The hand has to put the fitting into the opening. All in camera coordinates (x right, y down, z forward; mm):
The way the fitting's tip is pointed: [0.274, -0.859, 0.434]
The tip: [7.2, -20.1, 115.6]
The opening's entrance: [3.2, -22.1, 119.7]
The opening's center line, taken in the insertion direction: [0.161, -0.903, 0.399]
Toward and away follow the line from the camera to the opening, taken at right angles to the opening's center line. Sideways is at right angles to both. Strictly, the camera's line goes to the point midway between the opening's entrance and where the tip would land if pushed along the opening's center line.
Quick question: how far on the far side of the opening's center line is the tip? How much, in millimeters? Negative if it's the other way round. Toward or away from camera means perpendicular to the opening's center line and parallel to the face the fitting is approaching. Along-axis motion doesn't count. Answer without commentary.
-3.2
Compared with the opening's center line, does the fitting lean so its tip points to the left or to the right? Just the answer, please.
Right
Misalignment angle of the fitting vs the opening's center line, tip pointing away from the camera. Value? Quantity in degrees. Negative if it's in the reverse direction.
2
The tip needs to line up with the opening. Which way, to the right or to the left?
Left
